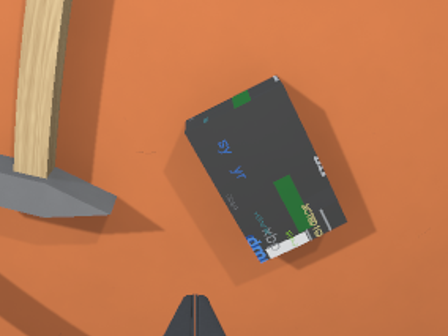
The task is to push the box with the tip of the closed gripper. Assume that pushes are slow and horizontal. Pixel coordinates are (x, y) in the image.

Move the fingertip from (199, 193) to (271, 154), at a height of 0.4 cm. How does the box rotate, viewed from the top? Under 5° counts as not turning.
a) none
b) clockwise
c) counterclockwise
b
